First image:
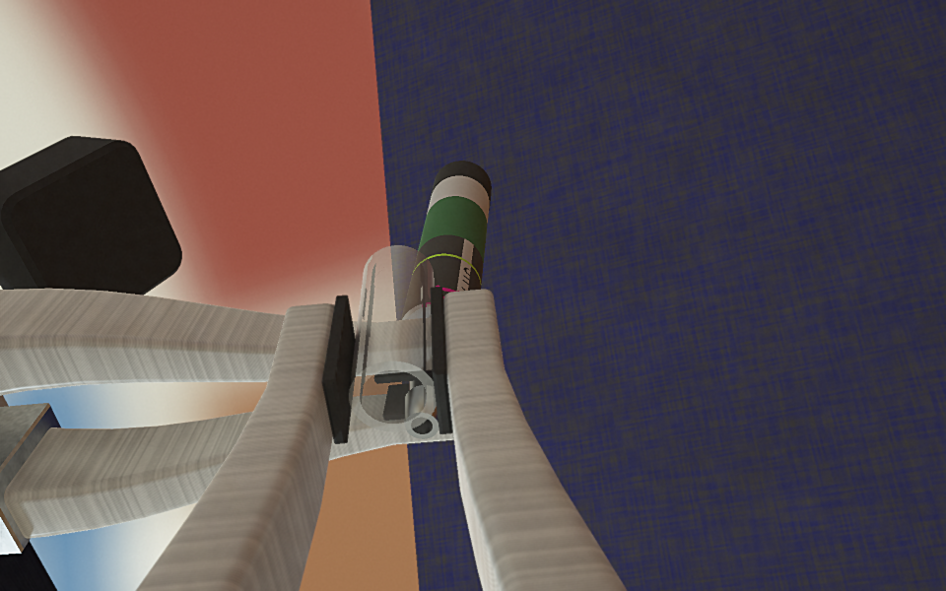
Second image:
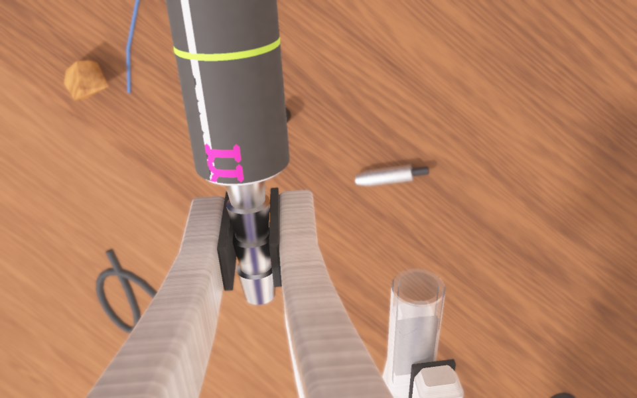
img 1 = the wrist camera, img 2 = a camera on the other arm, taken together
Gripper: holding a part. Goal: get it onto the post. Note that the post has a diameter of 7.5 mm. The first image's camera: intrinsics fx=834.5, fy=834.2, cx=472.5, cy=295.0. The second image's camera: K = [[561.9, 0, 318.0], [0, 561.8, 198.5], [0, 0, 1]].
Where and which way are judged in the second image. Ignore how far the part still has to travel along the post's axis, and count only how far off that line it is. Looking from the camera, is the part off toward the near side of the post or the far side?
Far side
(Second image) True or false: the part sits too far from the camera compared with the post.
True
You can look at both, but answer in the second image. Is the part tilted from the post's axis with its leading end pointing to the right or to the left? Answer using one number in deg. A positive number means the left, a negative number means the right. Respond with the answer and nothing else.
-1
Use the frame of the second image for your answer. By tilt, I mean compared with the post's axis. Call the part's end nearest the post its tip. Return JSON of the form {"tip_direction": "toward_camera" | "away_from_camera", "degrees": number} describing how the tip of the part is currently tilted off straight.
{"tip_direction": "toward_camera", "degrees": 7}
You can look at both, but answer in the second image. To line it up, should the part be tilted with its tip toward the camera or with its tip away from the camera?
Tilt it 7° with its tip away from the camera.
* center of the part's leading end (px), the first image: (398, 275)
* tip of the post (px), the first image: (421, 425)
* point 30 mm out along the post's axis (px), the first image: (397, 565)
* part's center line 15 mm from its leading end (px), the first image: (396, 330)
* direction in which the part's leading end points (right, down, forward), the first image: [-0.06, -0.50, 0.86]
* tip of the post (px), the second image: (260, 294)
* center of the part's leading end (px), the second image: (418, 286)
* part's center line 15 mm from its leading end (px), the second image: (413, 336)
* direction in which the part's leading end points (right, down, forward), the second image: [-0.04, -0.80, -0.59]
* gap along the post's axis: 2.4 mm
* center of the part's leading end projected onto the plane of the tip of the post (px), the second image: (418, 276)
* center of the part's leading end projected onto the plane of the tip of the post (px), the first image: (400, 268)
